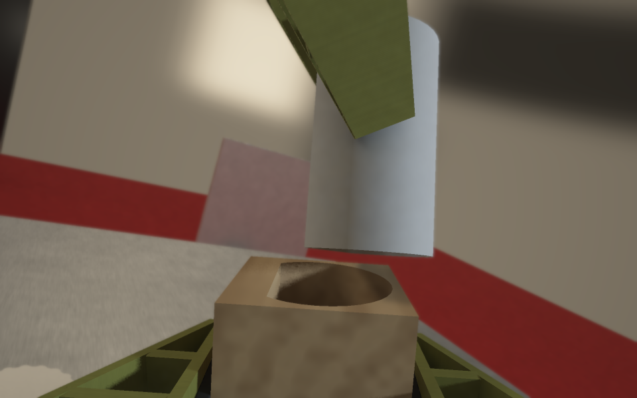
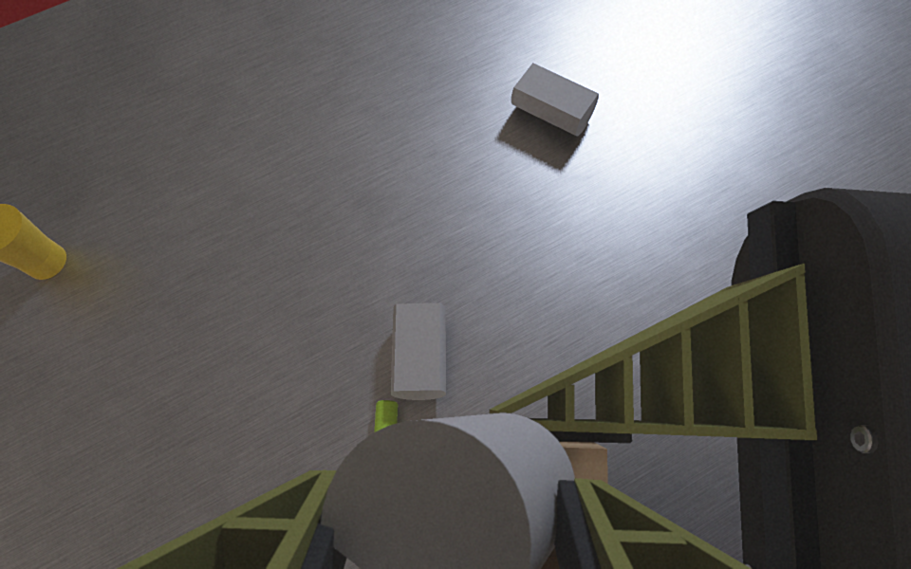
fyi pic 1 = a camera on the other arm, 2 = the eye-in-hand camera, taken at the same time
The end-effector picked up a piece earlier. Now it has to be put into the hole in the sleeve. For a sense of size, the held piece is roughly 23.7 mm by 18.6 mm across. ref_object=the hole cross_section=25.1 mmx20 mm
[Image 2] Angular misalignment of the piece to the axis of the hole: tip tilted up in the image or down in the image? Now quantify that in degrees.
down, 1 degree
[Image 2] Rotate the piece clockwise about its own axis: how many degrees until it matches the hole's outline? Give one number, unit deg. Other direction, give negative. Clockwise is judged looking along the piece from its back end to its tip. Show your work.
Across its tip, its midline runs from (446, 447) to (566, 527)
Matched to the hole, that would run from (437, 480) to (575, 491)
So it's rolled about 29° clockwise
So: -29
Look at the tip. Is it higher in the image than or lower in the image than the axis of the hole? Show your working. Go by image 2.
Tip at (503, 485), hole at (524, 530)
Gap along the axis ≈ 4.5 mm
Pushed straight in, it lands at (503, 481)
Its miss has a component of 48.6 px up in the image
Scale that way ≈ 6.07 px/mm
Offset = 48.6 / 6.07 = 8.0 mm
So: higher
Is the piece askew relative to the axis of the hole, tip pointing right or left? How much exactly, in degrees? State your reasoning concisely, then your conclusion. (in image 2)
Tip at (503, 485)
30 mm back along its center line: (447, 519)
If it were straight, that would be at (507, 524)
The difference has a component of 60.7 px left
At about 8.42 px/mm, that's 60.7 / 8.42 = 7.2 mm
Its back end leans asin(7.2 / 30) = 14° that way, so its tip points right
So: right, 14 degrees
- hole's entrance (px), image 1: (318, 280)
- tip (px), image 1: (364, 252)
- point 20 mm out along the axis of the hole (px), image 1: (325, 163)
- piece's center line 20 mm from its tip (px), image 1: (370, 144)
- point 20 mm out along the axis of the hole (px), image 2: (531, 563)
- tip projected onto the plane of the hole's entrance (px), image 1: (362, 277)
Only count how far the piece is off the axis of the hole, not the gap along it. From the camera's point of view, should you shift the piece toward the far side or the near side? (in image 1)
The near side
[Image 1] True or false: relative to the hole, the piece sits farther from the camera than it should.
True
